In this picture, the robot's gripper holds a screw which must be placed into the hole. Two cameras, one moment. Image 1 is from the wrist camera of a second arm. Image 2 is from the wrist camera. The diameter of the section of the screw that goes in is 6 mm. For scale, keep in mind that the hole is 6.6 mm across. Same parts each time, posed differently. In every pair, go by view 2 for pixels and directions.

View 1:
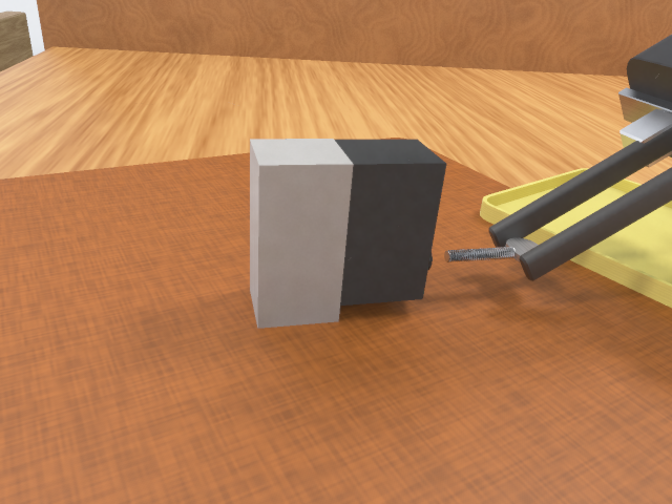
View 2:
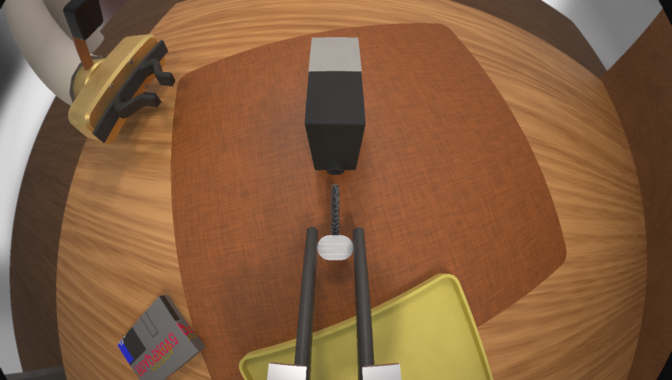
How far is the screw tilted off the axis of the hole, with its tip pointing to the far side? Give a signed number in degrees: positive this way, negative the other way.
0
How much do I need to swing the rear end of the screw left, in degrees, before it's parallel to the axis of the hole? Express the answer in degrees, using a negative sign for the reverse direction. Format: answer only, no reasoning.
0
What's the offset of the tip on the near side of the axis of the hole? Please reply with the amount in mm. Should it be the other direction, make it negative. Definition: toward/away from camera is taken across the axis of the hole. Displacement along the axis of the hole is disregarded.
0.0

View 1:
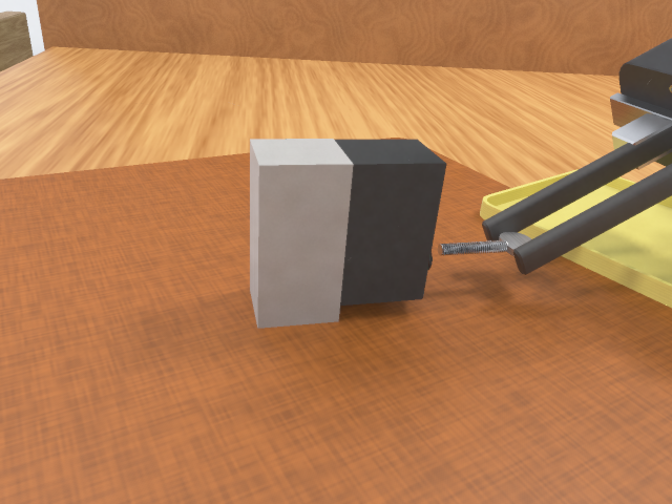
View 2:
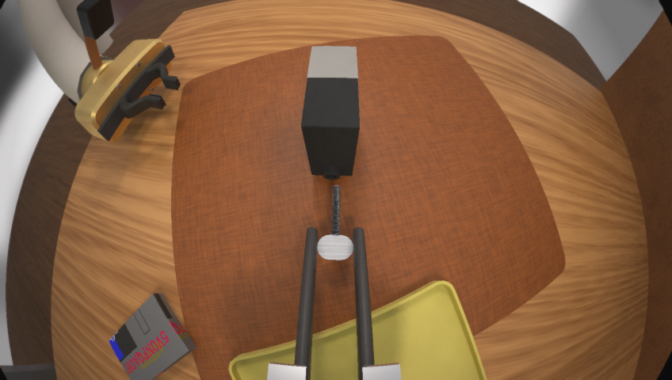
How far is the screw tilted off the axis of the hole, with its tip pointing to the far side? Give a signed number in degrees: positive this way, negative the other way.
0
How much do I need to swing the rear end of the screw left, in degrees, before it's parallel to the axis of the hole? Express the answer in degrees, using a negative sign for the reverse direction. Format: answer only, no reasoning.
0
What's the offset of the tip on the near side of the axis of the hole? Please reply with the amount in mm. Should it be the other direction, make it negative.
+1.5

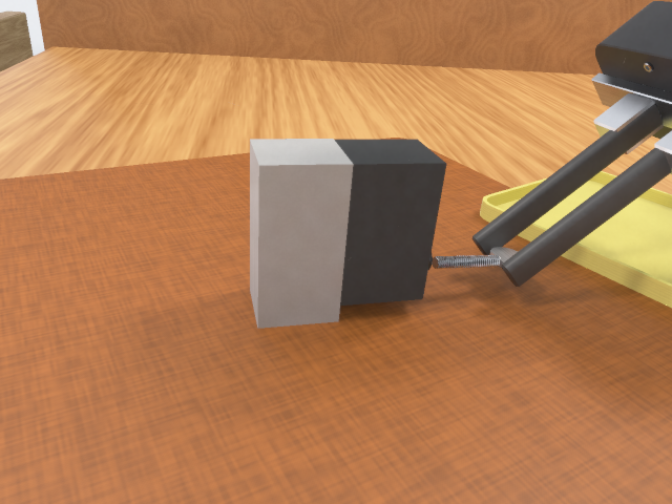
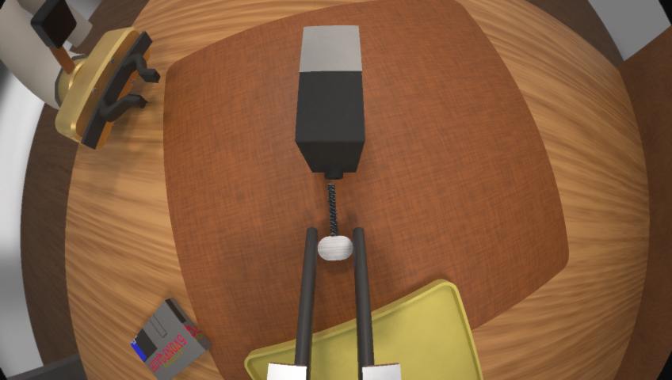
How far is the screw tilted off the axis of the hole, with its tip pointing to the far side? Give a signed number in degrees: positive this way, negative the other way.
-4
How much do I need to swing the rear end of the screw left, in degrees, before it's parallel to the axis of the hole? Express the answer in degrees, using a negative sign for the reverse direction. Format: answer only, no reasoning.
+4
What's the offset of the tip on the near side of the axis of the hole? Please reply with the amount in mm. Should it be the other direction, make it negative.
-2.0

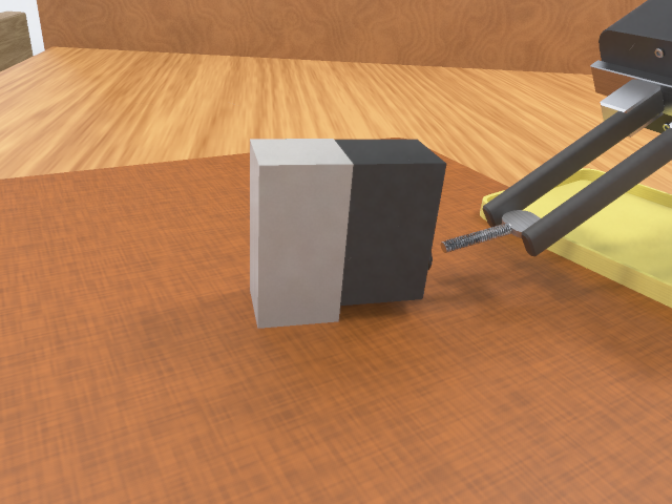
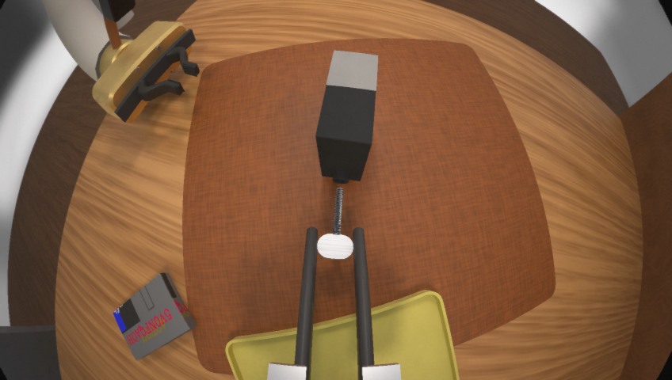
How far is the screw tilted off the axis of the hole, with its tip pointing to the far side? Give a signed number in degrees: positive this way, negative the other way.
+12
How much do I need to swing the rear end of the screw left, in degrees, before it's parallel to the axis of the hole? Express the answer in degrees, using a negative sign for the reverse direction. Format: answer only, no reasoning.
+3
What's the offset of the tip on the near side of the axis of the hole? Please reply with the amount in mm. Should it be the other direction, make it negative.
+4.5
